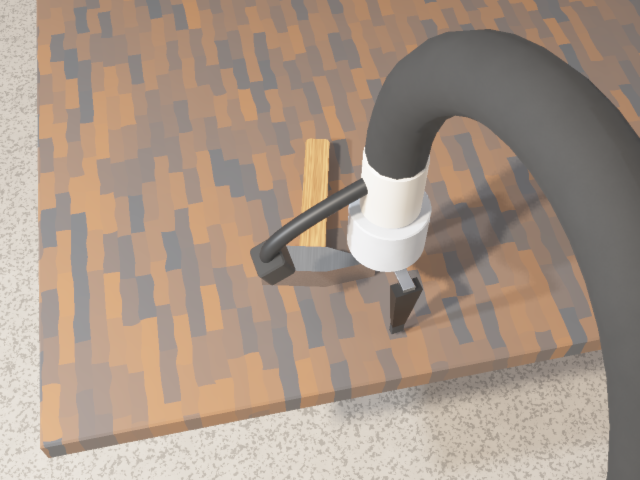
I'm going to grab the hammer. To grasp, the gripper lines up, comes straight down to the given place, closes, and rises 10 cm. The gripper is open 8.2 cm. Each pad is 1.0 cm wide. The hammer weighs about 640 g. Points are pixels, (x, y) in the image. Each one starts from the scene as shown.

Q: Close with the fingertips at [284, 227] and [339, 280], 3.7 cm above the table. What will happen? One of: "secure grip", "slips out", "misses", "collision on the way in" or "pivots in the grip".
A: misses

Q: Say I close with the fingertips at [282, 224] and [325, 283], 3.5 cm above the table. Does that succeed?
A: No
